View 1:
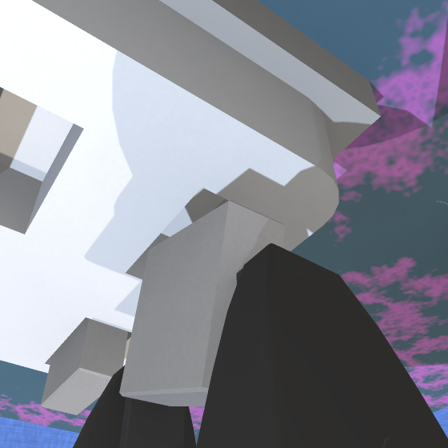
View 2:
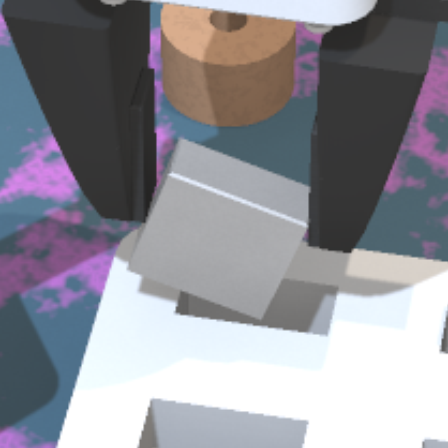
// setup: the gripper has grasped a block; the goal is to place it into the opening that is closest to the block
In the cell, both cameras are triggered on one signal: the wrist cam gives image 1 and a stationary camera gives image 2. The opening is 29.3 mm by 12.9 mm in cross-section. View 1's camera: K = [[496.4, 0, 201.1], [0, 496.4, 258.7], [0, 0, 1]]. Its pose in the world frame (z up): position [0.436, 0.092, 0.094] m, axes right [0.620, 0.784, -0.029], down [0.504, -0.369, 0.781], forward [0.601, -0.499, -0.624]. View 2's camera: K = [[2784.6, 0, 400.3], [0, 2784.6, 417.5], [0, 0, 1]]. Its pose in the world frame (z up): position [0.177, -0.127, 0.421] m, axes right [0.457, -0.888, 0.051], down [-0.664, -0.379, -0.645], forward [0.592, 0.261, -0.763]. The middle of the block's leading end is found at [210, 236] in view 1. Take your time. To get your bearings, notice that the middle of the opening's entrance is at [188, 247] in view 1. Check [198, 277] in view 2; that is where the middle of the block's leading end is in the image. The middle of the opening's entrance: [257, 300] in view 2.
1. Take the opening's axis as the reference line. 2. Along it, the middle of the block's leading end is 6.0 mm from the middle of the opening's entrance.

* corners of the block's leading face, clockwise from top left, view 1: [152, 247], [230, 199], [280, 222], [195, 263]
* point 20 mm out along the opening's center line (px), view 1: [183, 338]
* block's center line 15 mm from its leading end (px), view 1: [196, 321]
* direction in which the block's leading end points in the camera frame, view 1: [0.15, -0.92, 0.37]
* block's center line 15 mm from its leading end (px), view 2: [223, 225]
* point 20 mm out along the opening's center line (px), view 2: [258, 226]
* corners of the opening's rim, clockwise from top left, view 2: [187, 264], [339, 286], [327, 336], [174, 313]
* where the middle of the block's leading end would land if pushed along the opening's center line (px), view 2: [198, 299]
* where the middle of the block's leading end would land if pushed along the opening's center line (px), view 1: [210, 210]

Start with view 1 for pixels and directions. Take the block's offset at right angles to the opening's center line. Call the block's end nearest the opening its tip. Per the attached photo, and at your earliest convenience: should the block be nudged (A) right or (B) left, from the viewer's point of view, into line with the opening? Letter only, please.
B

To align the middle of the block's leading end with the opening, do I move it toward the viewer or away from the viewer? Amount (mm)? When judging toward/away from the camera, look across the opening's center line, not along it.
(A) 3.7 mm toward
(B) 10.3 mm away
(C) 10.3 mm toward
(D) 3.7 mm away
B

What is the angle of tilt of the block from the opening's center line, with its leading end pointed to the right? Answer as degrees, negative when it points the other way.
6.4

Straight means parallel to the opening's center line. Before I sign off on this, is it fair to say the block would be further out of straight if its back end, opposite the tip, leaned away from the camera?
Yes

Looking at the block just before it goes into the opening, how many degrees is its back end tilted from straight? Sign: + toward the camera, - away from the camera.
-16.8°

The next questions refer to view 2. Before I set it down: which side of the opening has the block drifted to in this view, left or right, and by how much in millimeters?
Left, 11.0 millimeters

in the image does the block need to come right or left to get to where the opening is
right
